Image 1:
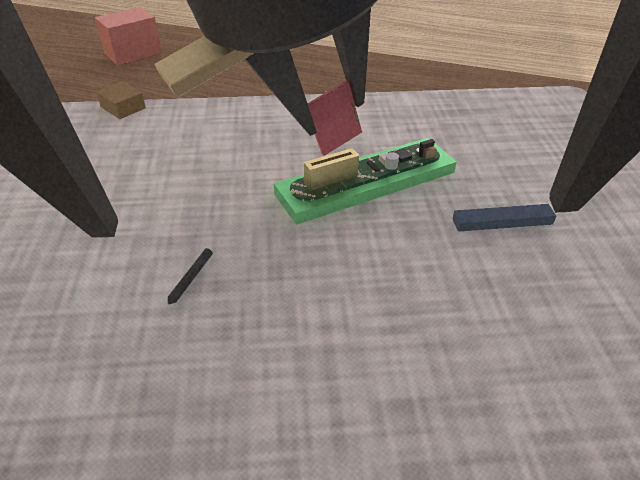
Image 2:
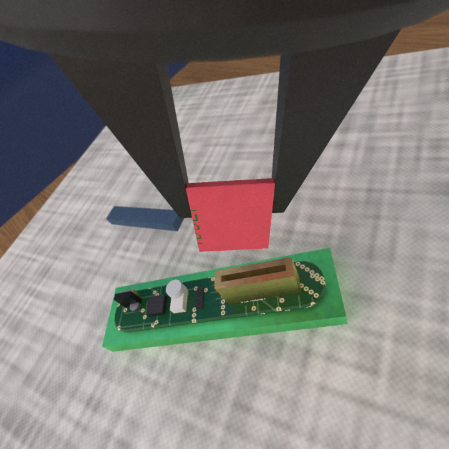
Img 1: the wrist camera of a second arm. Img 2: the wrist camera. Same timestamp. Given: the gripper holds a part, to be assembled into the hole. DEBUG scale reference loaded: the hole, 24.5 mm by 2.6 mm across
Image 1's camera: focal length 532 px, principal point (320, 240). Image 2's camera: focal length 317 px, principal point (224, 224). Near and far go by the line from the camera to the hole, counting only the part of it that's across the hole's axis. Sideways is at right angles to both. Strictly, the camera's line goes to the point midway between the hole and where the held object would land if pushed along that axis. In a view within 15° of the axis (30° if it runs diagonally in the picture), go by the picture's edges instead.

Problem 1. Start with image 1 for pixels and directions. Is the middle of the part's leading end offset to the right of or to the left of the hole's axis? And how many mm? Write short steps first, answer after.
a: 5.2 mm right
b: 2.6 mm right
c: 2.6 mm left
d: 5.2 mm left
Lower end at (342, 143), hole at (331, 158)
Gap along the axis ≈ 11.4 mm
Pushed straight in, it lands at (341, 161)
Its miss has a component of 9.7 px to the right
Scale that way ≈ 1.88 px/mm
Offset = 9.7 / 1.88 = 5.2 mm
Final answer: a

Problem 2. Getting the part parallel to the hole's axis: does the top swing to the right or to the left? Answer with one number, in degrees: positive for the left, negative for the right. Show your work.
Lower end at (342, 143)
30 mm back along its center line: (327, 96)
If it were straight, that would be at (344, 89)
The difference has a component of 17.0 px to the left
At about 2.11 px/mm, that's 17.0 / 2.11 = 8.1 mm
Its top leans asin(8.1 / 30) = 16° that way, so its lower end points to the right
Final answer: -16

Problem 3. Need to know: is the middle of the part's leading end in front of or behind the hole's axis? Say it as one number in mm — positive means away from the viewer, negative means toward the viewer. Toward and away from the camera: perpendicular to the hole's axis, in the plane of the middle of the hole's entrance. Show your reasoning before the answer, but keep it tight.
Image 1: lower end at (342, 143), hole at (331, 158)
Image 2: lower end at (233, 247), hole at (252, 273)
Let g be the gap along the axis, d the offset away from image 1's camera, and s the offset to the right in image 1
s ≈ 5.1 mm
In image 1 it looks 7.8 mm out along the axis: 0.82 g + 0.57 d - 0.01 s = 7.8
In image 2 it looks 10.9 mm out along the axis: 0.54 g - 0.48 d + 0.7 s = 10.9
Solving: g = 11.3 mm, d = -2.5 mm
Final answer: -2.5

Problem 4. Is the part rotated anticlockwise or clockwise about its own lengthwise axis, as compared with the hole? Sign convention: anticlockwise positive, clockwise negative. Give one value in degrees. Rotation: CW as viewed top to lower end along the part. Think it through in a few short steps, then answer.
Across its lower end, its midline runs from (322, 155) to (361, 131)
Matched to the hole, that would run from (322, 155) to (361, 132)
So it's rolled about 2° anticlockwise
Final answer: 2

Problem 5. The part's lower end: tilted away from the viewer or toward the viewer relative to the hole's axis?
Away

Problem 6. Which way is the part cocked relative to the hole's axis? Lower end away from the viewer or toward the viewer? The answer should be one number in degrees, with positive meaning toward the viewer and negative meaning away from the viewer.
-9

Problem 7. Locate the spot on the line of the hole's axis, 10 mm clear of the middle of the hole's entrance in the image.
(332, 142)

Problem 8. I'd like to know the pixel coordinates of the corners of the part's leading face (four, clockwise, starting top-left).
(321, 154), (360, 130), (362, 132), (323, 156)

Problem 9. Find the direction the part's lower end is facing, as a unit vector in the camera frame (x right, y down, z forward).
[0.27, 0.60, 0.76]

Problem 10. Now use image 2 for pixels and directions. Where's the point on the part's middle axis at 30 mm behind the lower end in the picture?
(230, 188)

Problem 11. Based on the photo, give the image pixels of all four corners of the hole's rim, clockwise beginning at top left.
(221, 275), (285, 264), (286, 270), (221, 282)

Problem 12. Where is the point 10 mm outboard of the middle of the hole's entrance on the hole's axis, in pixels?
(243, 260)

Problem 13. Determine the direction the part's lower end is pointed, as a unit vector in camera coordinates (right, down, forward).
[0.05, 0.61, 0.79]

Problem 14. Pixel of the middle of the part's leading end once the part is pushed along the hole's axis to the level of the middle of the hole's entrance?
(243, 263)
